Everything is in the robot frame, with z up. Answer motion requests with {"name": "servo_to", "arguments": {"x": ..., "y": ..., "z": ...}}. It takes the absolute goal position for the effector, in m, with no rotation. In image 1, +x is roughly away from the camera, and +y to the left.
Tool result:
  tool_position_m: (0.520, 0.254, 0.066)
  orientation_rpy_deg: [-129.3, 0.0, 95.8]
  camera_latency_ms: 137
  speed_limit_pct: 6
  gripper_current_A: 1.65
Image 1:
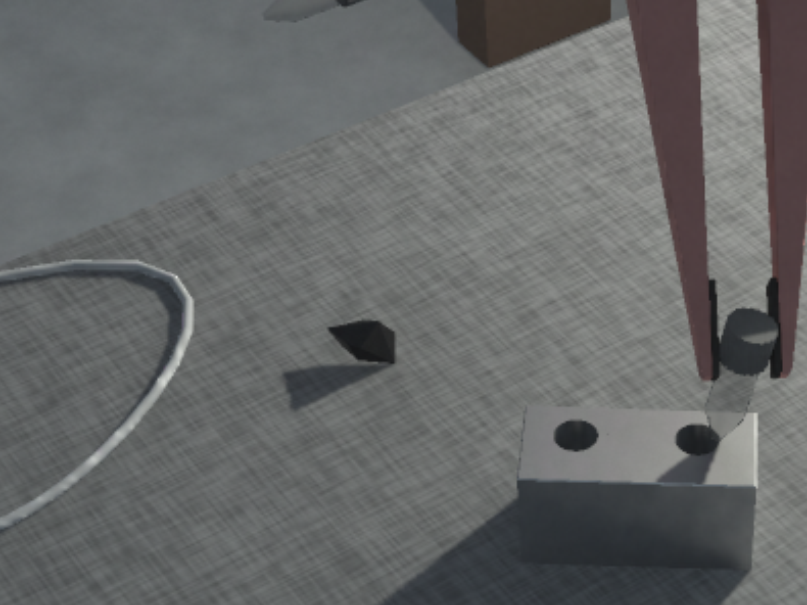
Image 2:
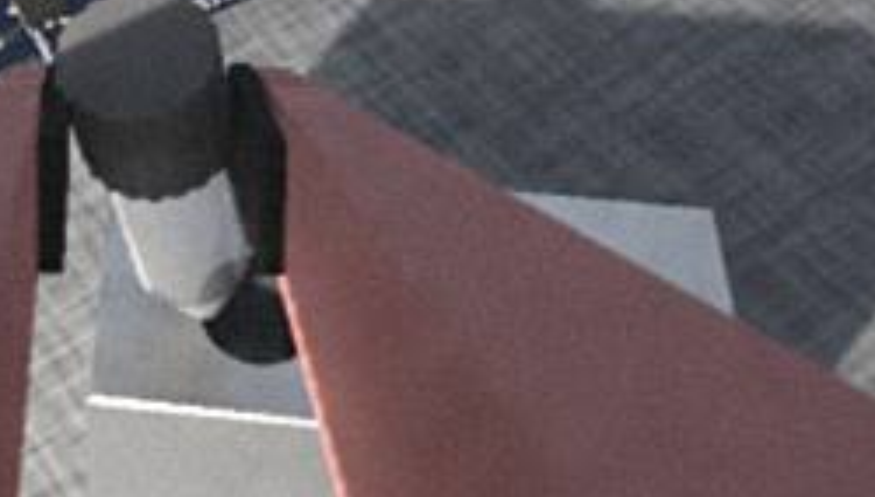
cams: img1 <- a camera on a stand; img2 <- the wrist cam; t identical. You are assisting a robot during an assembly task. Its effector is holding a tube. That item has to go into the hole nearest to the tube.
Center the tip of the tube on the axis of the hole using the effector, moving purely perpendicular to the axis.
{"name": "servo_to", "arguments": {"x": 0.519, "y": 0.260, "z": 0.066}}

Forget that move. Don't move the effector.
{"name": "servo_to", "arguments": {"x": 0.520, "y": 0.254, "z": 0.066}}
